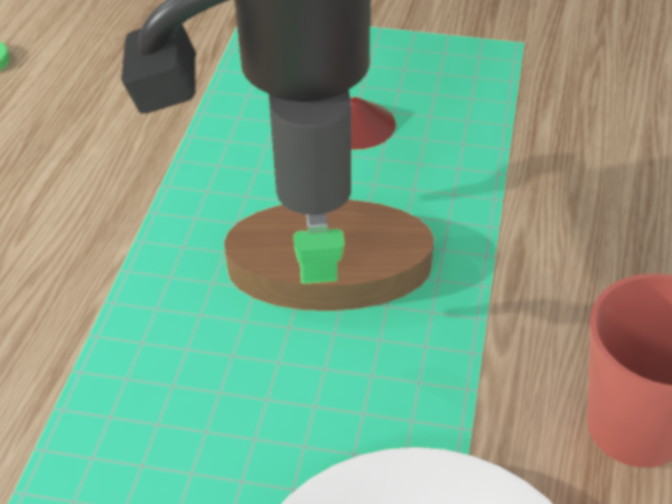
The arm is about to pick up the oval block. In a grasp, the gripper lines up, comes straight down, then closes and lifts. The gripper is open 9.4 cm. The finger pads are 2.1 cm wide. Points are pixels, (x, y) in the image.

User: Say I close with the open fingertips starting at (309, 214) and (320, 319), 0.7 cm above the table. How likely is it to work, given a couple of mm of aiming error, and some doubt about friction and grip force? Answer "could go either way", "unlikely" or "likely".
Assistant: likely
